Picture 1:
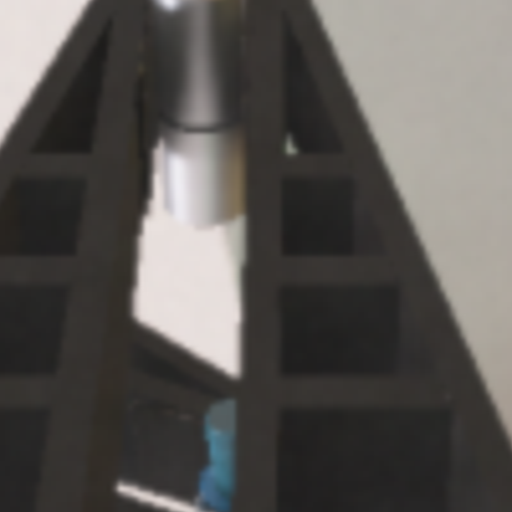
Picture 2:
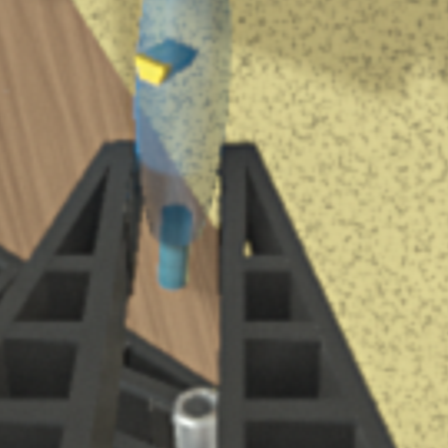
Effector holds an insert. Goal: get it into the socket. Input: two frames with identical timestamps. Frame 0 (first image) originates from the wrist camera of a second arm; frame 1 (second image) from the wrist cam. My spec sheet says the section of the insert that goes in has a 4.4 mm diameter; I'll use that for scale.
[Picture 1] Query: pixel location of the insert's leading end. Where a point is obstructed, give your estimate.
(228, 416)

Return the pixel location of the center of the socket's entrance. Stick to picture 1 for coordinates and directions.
(207, 204)

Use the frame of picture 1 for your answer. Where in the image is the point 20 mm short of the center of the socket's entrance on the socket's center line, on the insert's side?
(214, 380)

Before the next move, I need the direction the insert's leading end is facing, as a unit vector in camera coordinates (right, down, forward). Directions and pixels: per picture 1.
[-0.08, -0.84, -0.54]

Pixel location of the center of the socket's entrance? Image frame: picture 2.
(199, 405)

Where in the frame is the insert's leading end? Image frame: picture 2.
(173, 281)

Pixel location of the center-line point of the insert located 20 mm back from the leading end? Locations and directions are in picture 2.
(178, 164)

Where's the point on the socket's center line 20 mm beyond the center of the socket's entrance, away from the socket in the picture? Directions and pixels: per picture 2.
(188, 301)

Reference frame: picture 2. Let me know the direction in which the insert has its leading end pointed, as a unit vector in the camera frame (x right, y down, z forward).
[-0.07, 0.86, 0.51]

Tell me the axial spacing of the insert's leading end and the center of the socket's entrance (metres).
0.022

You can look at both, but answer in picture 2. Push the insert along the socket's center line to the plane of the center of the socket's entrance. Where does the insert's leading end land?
(186, 393)

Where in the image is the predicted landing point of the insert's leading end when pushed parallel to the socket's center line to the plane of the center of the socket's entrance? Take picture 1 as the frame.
(221, 223)

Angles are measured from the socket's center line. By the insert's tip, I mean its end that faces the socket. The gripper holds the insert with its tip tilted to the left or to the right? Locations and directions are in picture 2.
The tip is tilted to the left.

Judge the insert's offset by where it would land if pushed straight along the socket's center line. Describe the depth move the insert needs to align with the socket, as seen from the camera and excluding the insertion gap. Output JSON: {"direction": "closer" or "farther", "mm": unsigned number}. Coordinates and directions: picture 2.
{"direction": "closer", "mm": 3}

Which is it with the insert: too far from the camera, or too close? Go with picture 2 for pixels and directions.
Too far from the camera, 3 mm.

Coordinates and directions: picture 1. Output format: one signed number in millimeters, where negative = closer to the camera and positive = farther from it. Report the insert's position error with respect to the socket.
-3
